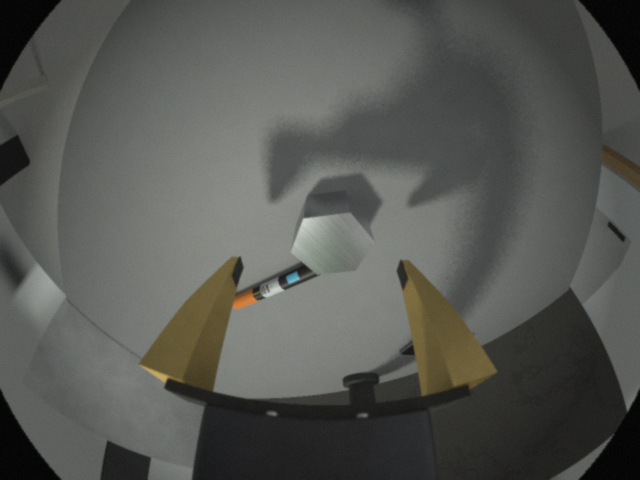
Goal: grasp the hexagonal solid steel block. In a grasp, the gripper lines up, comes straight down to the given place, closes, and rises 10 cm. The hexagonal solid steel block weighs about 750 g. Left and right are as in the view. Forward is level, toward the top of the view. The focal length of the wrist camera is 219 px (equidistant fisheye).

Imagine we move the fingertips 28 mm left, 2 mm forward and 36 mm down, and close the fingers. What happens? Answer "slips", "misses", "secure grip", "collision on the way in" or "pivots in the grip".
collision on the way in

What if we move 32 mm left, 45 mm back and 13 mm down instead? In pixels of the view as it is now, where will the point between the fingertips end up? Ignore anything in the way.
(283, 291)

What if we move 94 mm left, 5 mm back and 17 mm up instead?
(190, 281)

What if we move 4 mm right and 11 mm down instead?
(326, 254)

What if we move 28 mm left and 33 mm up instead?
(270, 302)
